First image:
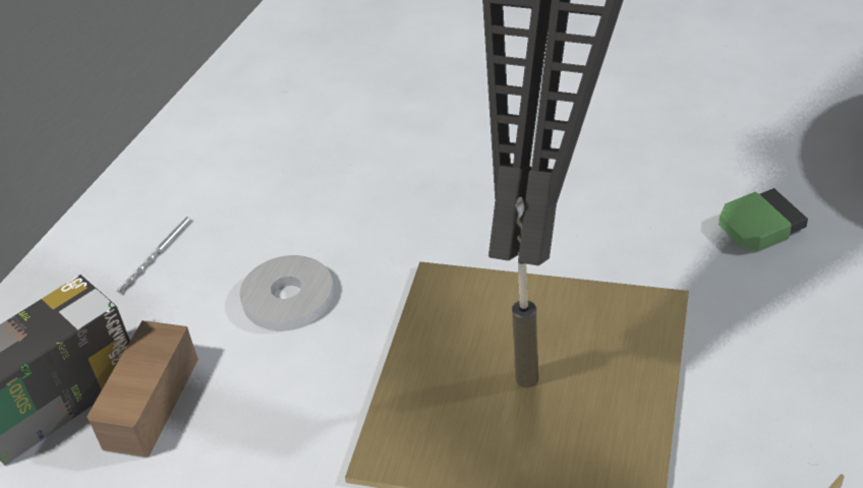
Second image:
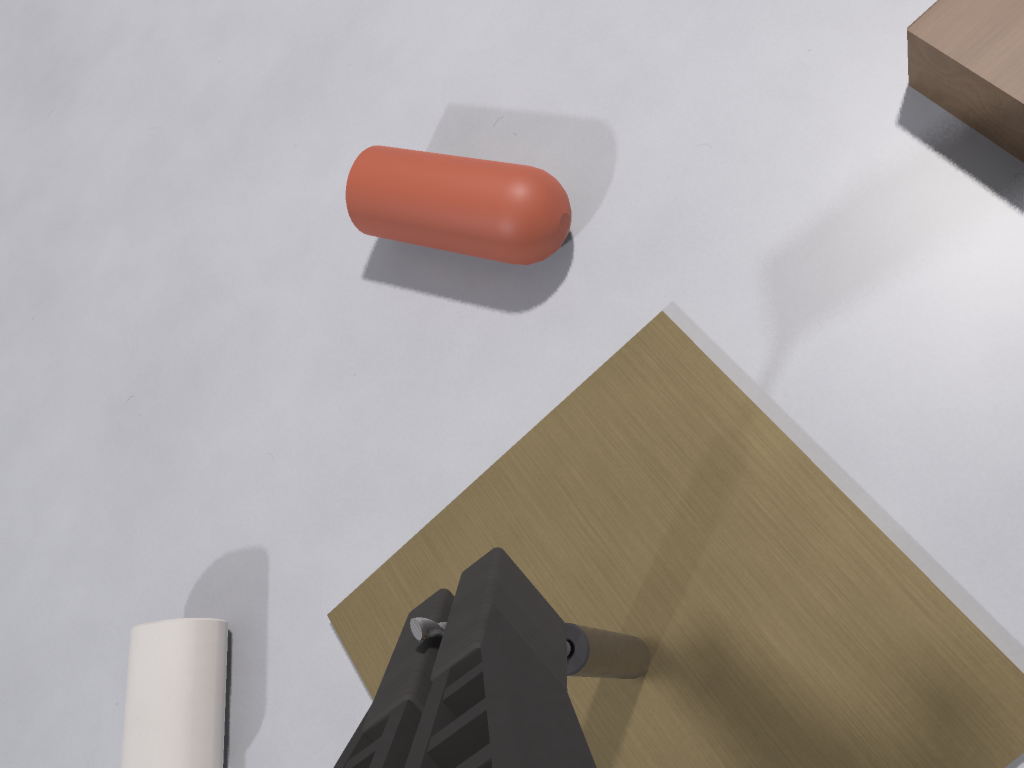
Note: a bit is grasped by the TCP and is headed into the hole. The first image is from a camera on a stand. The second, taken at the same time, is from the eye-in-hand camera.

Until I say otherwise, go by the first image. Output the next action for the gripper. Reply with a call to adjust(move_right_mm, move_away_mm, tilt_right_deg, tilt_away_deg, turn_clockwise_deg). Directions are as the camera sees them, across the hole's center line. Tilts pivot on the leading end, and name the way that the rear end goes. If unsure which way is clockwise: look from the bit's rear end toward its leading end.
adjust(0.0, 0.0, 0, 0, 0)
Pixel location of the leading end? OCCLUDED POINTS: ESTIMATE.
x=523, y=306
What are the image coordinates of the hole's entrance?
x=524, y=308
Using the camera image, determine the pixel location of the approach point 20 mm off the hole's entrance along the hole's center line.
x=522, y=271
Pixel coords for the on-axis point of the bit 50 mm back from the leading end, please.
x=519, y=209
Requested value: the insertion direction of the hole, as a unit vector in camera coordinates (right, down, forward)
[0.08, 0.73, 0.68]
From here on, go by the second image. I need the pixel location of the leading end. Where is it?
x=563, y=648
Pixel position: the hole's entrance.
x=564, y=648
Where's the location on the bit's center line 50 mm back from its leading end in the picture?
x=433, y=631
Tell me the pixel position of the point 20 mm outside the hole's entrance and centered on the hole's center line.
x=522, y=643
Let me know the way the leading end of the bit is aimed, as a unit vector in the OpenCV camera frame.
[0.41, 0.30, 0.86]
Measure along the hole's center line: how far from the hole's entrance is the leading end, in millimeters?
1 mm
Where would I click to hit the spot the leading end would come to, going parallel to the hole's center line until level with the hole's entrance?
x=565, y=648
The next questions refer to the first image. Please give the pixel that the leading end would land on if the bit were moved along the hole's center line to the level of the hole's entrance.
x=524, y=308
